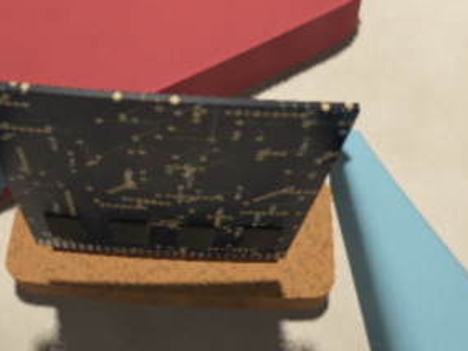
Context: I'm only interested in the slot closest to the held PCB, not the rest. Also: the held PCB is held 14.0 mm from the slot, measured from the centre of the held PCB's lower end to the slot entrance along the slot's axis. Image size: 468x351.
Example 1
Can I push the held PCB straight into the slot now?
Not yet. Swing the held PCB's rear end 5° left and 2° to the far side, pivoting on its bottom. Move the held PCB 4.0 mm to the far side. Then guide it straight in.
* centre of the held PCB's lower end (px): [159, 252]
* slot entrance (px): [162, 256]
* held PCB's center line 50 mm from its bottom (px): [160, 155]
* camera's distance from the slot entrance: 16.6 cm
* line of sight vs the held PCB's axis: 19°
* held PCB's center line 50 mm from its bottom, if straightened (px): [131, 152]
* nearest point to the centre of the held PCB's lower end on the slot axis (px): [156, 237]
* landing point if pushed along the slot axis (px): [165, 270]
